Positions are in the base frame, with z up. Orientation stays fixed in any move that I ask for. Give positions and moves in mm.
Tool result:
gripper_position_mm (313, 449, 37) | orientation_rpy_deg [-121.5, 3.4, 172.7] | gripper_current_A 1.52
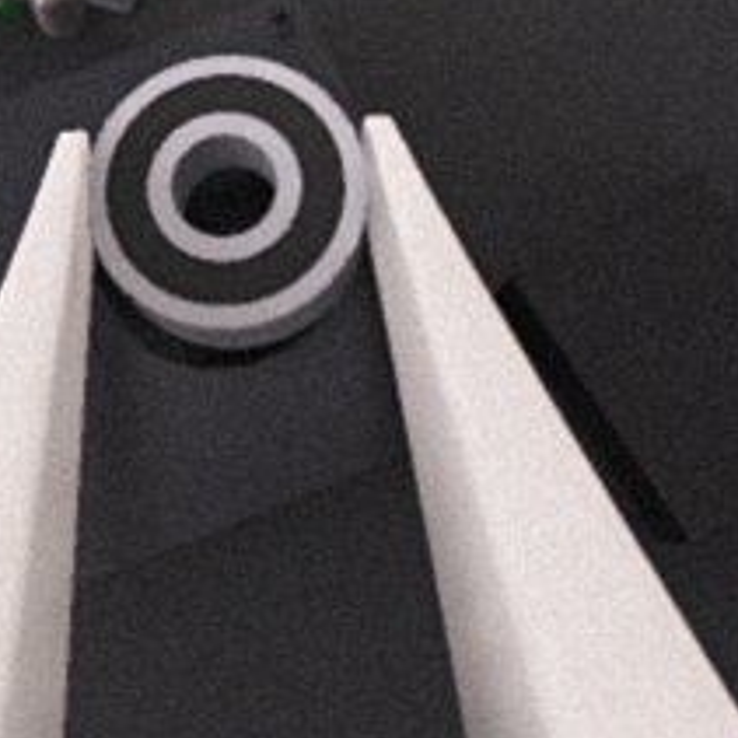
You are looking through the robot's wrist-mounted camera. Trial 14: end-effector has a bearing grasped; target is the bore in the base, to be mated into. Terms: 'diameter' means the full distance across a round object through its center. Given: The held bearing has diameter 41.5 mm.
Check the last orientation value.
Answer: [-121.5, 3.4, 172.7]

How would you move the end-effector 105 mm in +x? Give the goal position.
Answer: (418, 449, 37)
